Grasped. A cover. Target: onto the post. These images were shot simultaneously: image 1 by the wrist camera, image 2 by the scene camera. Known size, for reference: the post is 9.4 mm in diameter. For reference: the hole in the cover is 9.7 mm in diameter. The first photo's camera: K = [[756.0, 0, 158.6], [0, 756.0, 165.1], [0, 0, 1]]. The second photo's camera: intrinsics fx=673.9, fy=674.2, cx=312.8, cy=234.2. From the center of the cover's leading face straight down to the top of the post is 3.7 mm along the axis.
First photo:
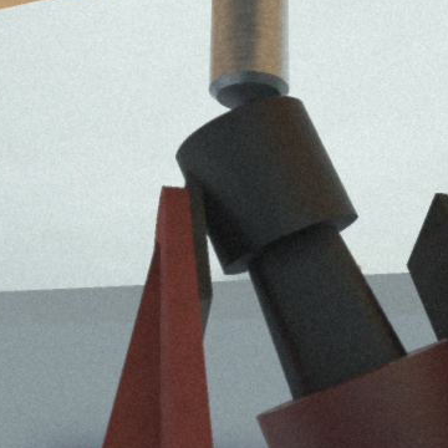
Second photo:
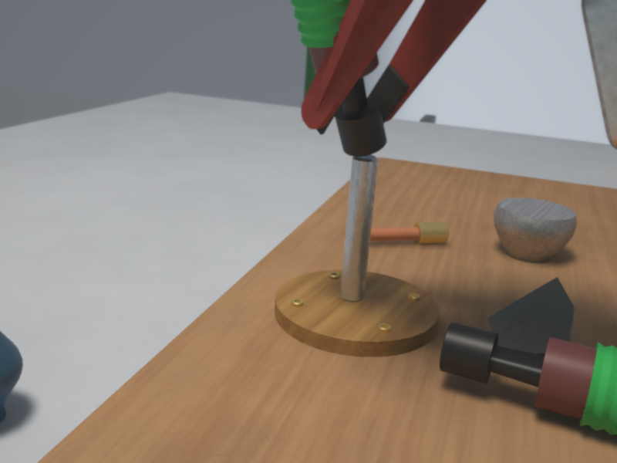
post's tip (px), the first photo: [248, 97]
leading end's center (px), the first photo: [238, 130]
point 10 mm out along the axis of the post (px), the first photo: [247, 178]
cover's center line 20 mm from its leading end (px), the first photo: [311, 291]
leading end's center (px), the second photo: [365, 145]
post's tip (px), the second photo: [365, 156]
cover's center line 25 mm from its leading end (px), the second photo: [350, 81]
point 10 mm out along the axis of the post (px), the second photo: [368, 128]
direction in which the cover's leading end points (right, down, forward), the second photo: [0.24, 0.78, 0.58]
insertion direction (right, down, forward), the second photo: [-0.07, 0.94, 0.34]
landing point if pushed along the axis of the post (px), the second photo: [364, 155]
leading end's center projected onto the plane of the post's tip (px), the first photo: [239, 102]
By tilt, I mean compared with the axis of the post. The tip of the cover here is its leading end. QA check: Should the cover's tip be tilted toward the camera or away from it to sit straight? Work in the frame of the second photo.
The tip should be tilted 19° toward the camera.
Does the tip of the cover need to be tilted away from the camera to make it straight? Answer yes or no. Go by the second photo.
no
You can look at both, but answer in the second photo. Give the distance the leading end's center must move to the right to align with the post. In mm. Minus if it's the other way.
0.6
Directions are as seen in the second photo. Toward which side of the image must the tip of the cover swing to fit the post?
Left
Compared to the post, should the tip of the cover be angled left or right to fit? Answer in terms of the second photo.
Left.
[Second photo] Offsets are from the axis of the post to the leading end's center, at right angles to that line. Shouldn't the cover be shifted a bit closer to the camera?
Yes
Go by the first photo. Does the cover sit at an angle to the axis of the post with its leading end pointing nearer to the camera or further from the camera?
nearer
